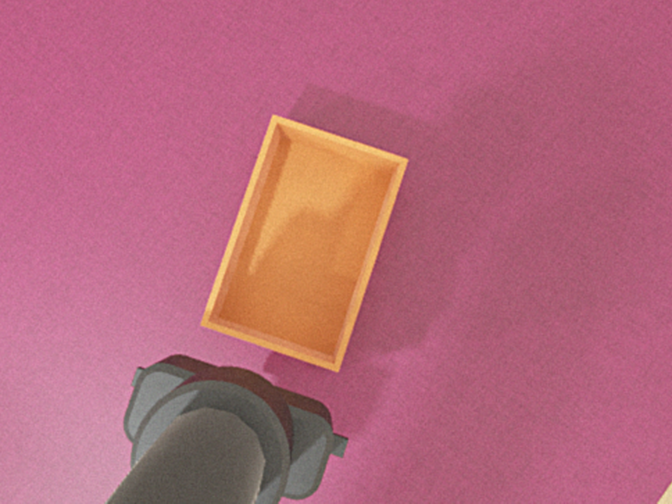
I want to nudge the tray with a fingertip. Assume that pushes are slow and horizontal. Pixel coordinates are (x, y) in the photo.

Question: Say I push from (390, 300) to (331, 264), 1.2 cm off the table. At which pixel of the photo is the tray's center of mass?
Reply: (305, 244)

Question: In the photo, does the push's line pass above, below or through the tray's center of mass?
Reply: Through it

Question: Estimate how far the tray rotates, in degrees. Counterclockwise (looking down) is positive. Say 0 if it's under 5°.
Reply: 0
